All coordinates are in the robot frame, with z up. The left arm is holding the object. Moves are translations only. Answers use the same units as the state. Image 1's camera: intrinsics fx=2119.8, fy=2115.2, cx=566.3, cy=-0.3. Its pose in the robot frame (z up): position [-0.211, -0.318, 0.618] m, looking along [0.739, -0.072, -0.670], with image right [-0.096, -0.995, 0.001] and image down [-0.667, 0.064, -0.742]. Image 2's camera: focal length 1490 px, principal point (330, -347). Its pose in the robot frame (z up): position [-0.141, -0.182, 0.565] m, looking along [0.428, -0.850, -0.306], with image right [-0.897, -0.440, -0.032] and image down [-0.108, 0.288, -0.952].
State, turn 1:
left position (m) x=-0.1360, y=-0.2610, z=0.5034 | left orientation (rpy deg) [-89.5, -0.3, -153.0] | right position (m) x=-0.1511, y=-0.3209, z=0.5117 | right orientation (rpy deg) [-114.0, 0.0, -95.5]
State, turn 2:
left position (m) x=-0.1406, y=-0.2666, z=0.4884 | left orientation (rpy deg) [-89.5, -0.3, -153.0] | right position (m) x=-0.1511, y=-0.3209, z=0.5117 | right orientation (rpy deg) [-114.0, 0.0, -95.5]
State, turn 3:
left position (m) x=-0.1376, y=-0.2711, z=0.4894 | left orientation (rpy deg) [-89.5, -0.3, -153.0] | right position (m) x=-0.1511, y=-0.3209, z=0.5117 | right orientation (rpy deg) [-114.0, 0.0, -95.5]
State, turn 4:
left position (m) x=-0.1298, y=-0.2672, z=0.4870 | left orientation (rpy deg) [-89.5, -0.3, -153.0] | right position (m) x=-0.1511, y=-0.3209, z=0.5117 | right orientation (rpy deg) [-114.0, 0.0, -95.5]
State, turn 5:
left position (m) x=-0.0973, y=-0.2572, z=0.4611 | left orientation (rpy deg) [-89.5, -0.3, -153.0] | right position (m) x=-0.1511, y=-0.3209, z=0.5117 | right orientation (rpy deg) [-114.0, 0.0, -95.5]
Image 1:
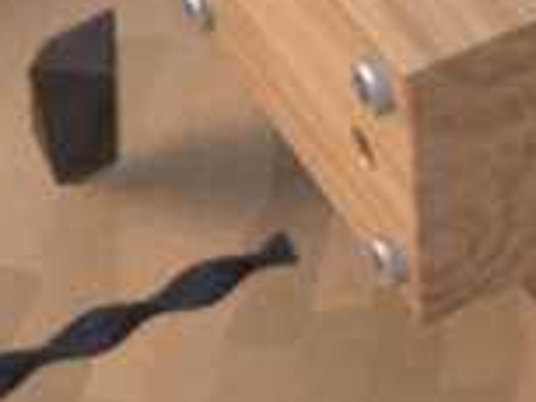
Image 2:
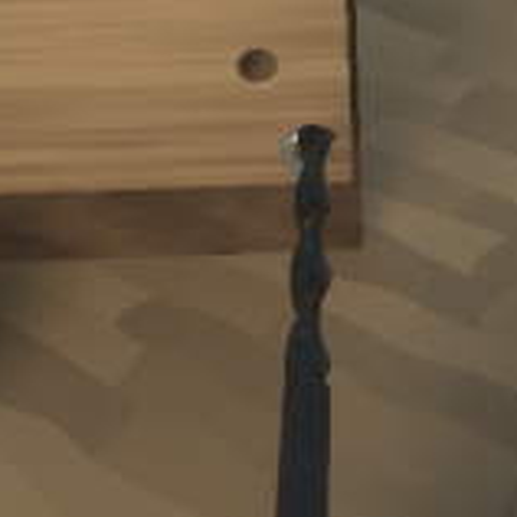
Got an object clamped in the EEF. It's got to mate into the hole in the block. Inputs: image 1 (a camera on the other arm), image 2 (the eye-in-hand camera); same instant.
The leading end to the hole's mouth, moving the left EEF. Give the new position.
x=-0.0860, y=-0.2645, z=0.4618
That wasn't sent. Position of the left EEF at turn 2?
x=-0.1406, y=-0.2666, z=0.4884
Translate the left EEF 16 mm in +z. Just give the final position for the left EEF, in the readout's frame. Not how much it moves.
x=-0.0973, y=-0.2572, z=0.4771
